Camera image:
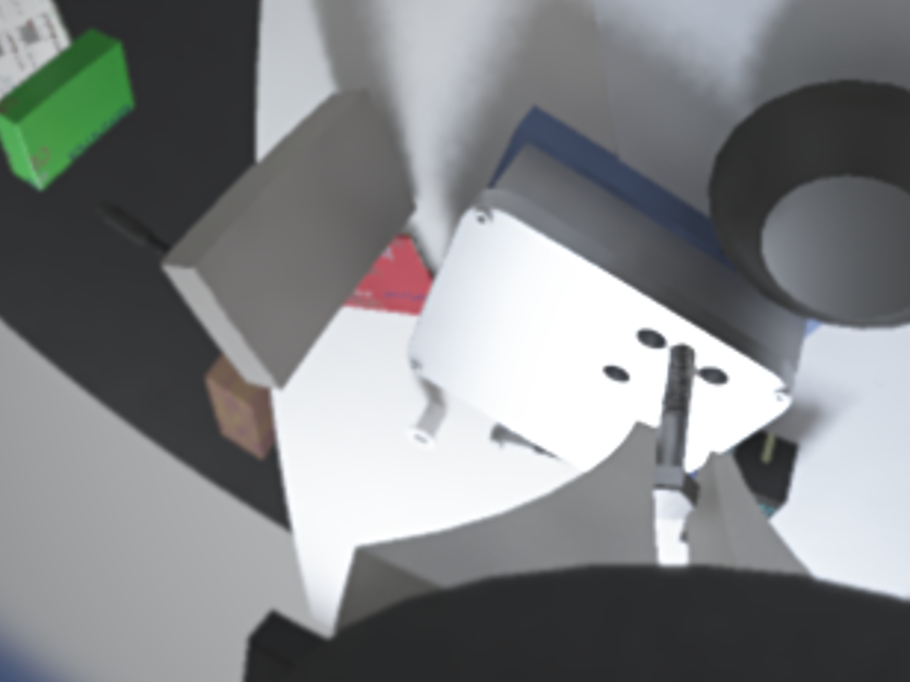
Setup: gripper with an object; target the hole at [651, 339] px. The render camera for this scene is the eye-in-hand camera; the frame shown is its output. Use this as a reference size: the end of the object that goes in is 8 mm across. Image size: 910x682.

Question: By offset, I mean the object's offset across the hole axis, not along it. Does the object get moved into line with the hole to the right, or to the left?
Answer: left

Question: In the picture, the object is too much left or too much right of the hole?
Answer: Too much right

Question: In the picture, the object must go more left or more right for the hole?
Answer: More left

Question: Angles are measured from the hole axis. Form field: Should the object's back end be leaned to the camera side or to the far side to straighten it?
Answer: The back end should be leaned 10° to the far side.

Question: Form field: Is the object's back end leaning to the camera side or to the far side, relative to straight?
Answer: The back end leans 10° to the camera side.

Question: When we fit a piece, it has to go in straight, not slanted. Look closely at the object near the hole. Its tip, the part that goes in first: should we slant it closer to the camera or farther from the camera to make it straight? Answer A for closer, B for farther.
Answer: A

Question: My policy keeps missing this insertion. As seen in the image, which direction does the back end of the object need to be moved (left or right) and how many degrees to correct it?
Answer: Left, 8 degrees

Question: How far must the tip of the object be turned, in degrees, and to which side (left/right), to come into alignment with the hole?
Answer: 8 degrees, right

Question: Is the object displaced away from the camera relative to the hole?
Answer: No
